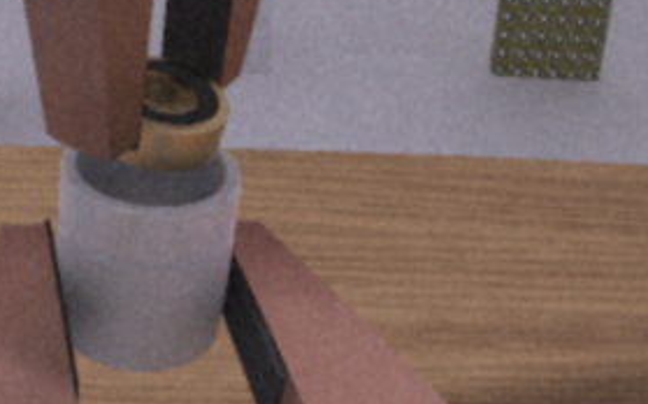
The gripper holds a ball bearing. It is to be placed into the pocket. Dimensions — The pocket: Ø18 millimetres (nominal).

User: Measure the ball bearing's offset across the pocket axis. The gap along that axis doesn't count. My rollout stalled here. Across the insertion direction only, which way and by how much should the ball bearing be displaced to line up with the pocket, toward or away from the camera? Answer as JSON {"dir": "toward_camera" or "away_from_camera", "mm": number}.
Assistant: {"dir": "toward_camera", "mm": 5}

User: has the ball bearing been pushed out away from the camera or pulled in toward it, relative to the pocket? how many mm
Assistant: pushed out away from the camera, 5 mm

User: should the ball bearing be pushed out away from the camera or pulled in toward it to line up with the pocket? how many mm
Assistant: pulled in toward the camera, 5 mm

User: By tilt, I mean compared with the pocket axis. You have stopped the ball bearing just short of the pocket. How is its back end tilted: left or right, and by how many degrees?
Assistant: Right, 9°

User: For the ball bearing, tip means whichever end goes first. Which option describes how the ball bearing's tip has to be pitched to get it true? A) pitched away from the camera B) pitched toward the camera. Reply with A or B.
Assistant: B

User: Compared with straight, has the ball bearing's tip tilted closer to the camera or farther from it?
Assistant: Farther from the camera.

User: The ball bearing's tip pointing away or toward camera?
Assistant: away
